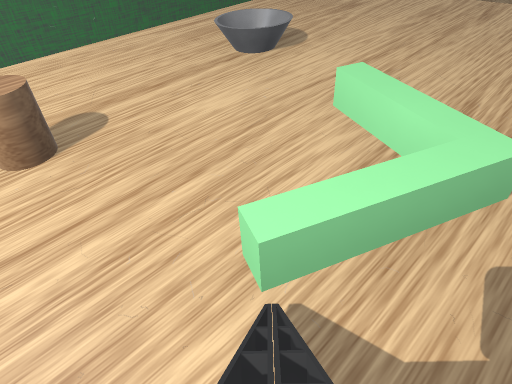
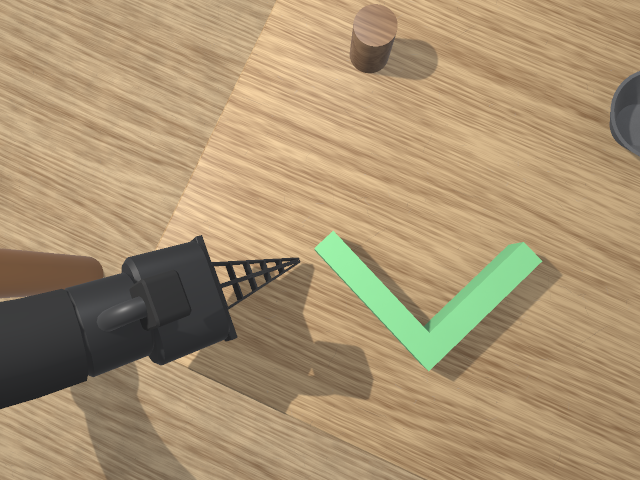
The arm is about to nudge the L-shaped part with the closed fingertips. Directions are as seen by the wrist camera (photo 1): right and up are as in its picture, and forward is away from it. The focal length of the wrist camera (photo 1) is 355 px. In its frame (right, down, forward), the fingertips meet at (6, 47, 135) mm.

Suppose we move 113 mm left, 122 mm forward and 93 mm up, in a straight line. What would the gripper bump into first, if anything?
Nothing

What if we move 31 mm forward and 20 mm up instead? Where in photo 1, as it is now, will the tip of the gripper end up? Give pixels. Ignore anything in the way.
(269, 248)

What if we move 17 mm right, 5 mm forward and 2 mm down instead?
(315, 315)
